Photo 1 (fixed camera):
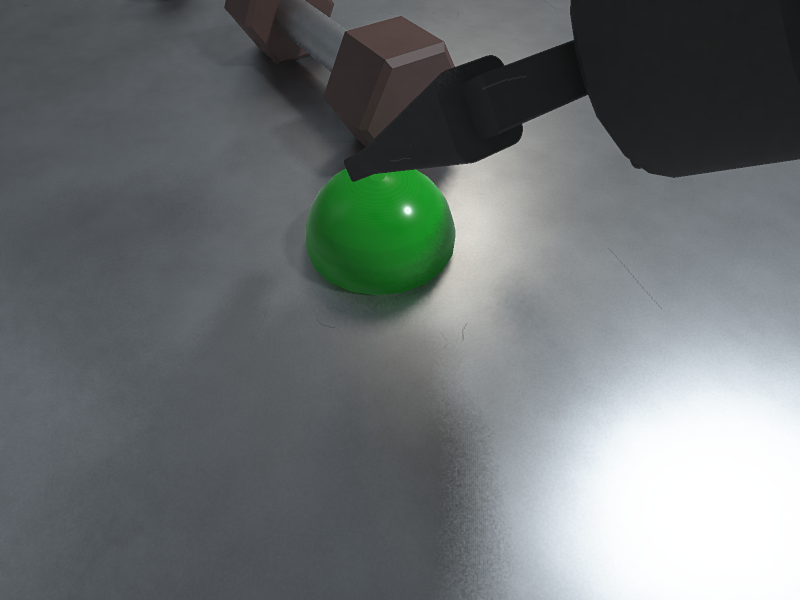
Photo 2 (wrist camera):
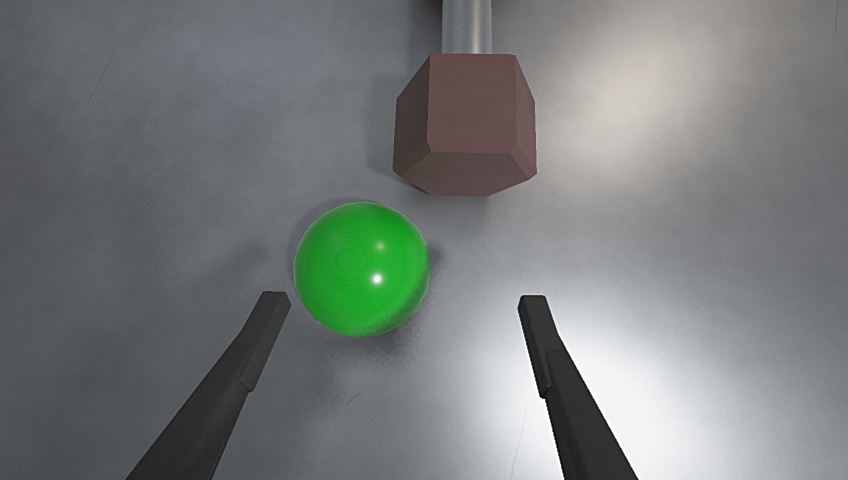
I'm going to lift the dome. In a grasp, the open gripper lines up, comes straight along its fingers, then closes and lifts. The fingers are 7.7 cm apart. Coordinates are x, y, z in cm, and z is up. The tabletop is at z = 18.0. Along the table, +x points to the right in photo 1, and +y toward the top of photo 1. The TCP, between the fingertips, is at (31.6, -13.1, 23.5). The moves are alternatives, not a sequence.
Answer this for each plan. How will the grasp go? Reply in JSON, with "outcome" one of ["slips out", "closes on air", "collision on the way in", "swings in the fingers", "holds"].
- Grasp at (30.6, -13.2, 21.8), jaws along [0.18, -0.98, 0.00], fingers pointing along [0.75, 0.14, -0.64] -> {"outcome": "closes on air"}
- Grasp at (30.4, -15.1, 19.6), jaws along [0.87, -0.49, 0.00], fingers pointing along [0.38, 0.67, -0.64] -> {"outcome": "collision on the way in"}
